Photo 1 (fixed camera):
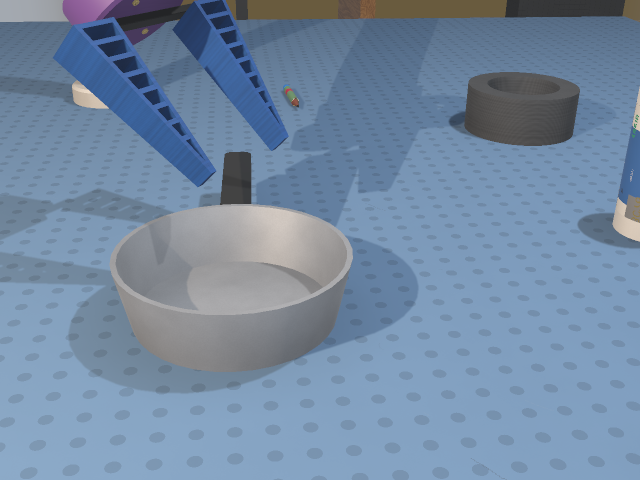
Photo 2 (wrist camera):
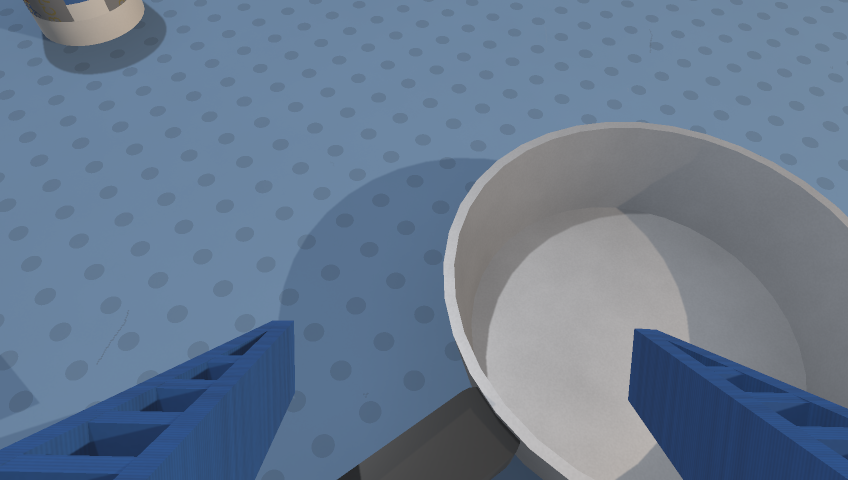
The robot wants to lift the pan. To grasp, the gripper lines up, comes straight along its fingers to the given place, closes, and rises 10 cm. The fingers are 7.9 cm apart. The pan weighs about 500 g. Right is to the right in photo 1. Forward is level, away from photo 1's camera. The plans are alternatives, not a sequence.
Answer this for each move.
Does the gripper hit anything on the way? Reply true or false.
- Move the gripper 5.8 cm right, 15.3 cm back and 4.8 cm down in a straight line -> true
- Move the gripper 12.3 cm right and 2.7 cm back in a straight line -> false
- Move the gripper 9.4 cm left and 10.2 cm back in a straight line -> false
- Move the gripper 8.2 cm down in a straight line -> true
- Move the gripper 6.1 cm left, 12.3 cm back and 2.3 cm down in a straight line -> false
